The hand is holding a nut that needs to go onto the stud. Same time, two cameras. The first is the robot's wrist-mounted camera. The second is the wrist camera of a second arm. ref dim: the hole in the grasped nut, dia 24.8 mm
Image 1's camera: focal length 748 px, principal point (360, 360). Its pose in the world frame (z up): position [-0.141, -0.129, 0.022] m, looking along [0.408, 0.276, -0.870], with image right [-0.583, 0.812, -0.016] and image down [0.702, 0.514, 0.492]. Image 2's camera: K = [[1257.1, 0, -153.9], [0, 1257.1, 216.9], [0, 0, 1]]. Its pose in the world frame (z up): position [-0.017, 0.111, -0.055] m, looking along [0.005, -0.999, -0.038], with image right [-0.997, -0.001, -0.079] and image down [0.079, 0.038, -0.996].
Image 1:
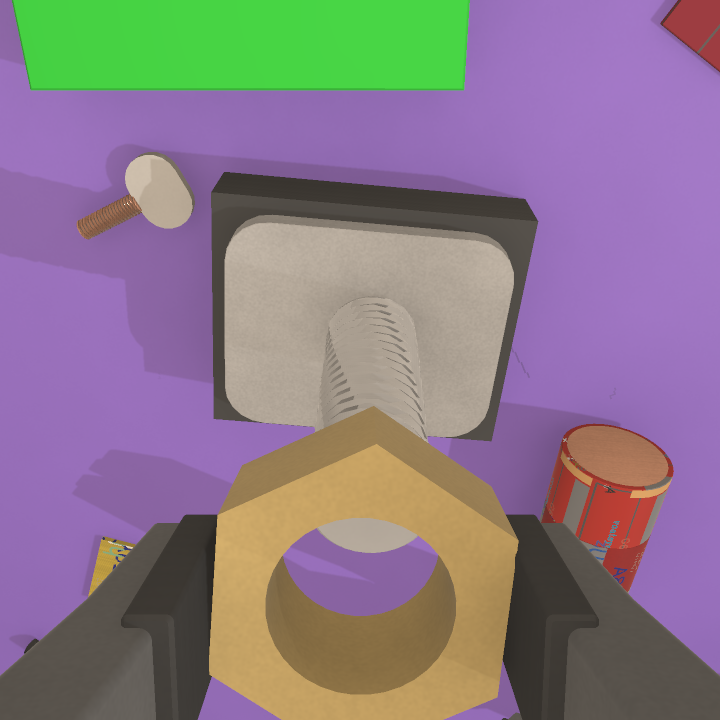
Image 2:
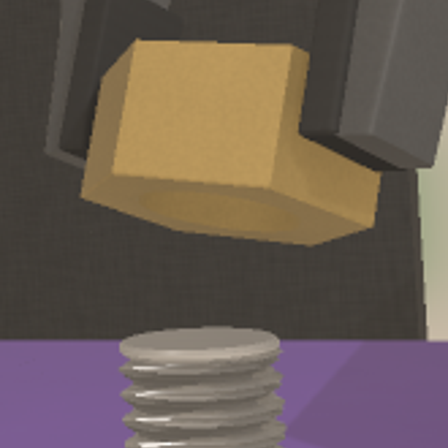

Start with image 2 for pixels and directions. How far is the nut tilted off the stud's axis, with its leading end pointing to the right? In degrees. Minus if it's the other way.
-13

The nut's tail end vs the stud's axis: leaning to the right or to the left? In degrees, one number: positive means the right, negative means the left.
13

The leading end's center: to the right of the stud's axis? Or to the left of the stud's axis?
right

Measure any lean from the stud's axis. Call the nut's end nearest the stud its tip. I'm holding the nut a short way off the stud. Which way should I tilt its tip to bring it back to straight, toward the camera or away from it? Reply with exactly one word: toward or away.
away

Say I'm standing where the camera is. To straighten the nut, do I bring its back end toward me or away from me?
Toward

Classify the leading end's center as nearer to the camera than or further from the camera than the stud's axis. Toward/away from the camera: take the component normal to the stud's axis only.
further

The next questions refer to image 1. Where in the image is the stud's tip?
(370, 508)

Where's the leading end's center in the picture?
(360, 542)

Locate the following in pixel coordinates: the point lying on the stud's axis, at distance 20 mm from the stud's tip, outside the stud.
(370, 591)

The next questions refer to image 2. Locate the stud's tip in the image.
(197, 338)

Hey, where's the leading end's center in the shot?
(218, 212)

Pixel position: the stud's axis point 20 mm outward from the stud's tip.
(188, 204)

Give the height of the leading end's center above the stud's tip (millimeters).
18.2 mm

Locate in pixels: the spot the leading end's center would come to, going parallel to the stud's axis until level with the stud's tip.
(226, 329)

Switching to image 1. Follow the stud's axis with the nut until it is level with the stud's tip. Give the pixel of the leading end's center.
(362, 470)

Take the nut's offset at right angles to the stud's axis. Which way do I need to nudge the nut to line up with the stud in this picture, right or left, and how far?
Right, 1.6 mm

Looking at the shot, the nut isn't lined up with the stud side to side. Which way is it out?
Left
